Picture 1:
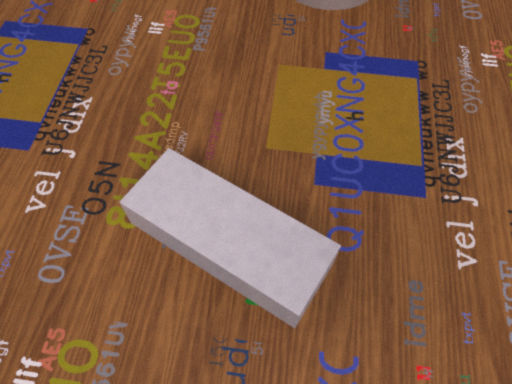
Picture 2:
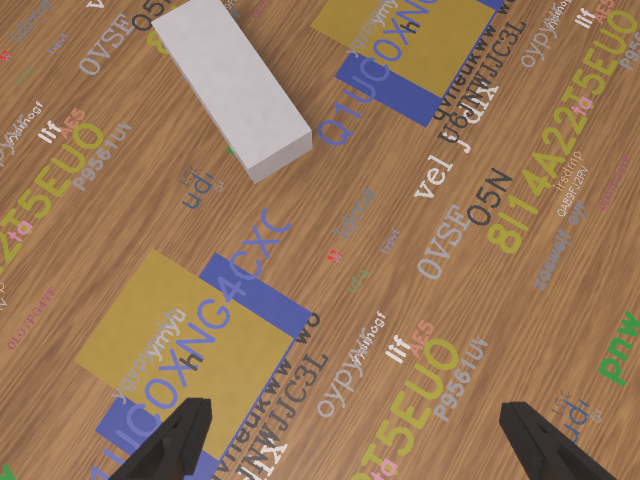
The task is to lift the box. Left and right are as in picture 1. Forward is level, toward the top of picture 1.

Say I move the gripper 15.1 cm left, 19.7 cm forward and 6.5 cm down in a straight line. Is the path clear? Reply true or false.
true
